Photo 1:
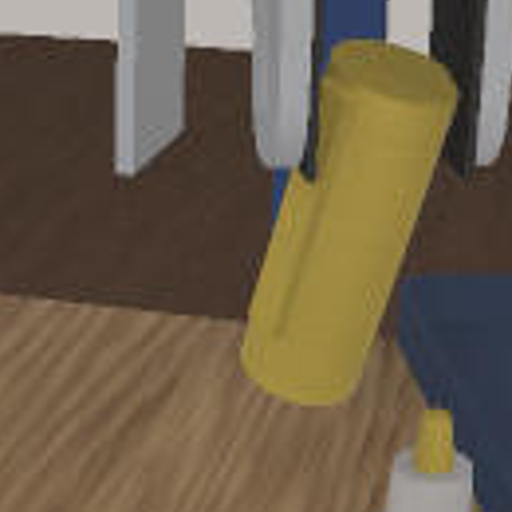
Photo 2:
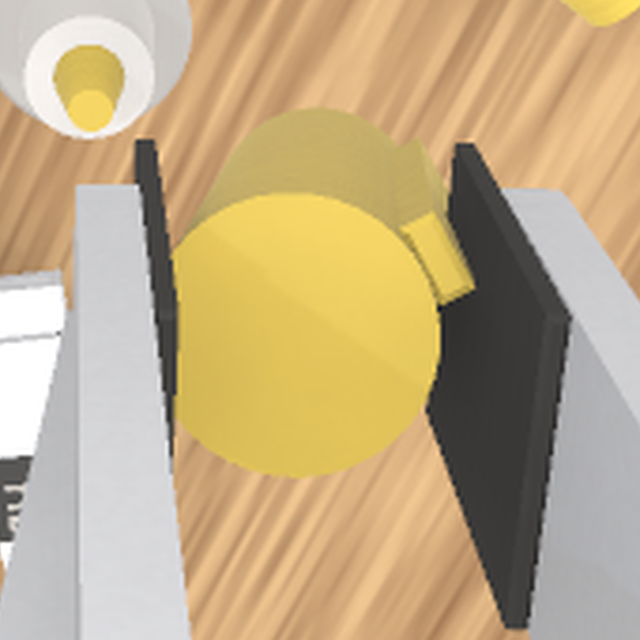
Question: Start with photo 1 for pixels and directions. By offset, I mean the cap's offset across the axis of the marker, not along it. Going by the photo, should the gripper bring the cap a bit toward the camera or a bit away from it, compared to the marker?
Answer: A bit toward the camera, 1.7 mm.
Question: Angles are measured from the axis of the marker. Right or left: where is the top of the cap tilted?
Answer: right
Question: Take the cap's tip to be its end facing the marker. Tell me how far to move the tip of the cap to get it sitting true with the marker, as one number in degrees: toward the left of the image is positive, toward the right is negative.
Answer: -13°
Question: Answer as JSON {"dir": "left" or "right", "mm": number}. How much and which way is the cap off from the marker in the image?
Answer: {"dir": "left", "mm": 21.7}
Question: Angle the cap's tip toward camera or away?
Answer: toward
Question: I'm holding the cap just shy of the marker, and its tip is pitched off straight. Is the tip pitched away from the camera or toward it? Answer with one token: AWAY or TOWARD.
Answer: AWAY
